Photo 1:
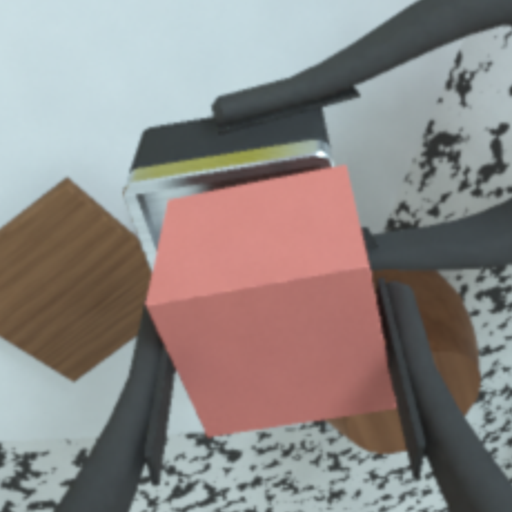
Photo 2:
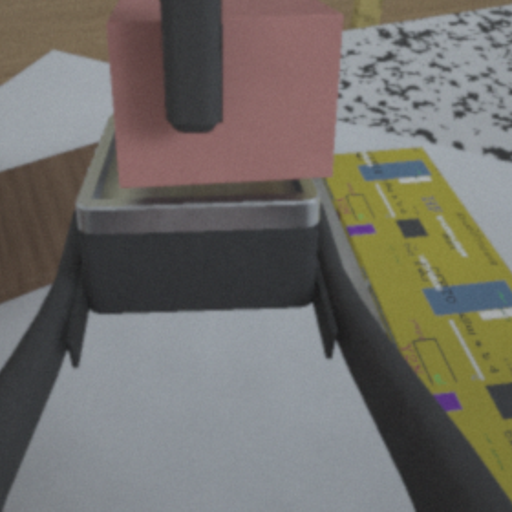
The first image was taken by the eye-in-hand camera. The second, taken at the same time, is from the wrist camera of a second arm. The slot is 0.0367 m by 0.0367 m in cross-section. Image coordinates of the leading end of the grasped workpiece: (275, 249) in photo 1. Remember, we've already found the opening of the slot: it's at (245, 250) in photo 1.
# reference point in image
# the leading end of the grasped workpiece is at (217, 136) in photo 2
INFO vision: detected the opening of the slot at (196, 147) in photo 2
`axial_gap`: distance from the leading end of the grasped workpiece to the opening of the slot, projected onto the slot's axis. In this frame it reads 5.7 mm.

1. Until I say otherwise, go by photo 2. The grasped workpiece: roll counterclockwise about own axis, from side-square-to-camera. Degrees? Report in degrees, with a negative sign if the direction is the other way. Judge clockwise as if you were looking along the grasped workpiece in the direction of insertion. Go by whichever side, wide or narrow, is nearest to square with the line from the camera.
5
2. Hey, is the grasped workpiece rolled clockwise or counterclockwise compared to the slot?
Counterclockwise
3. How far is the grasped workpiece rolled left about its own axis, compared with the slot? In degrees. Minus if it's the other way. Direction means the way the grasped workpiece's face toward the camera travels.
-3
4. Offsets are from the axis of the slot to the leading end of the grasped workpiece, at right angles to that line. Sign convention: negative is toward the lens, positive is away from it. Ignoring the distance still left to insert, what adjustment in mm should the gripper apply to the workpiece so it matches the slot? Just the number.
7
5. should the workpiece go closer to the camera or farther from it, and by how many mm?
farther from the camera, 7 mm
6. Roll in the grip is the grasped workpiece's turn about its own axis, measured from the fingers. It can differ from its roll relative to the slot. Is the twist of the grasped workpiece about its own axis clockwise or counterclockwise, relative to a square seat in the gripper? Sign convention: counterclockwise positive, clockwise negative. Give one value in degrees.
11
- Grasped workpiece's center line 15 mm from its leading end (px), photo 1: (277, 307)
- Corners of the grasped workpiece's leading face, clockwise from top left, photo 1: (168, 199), (346, 164), (371, 295), (216, 322)
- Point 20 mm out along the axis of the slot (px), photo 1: (243, 324)
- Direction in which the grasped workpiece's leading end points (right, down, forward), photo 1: [-0.01, -0.51, 0.86]
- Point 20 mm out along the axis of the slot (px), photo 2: (194, 54)
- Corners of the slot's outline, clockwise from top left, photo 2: (119, 115), (271, 110), (304, 193), (91, 199)
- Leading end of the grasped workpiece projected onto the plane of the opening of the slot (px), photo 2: (217, 163)
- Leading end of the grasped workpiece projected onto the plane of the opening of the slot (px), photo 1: (275, 231)
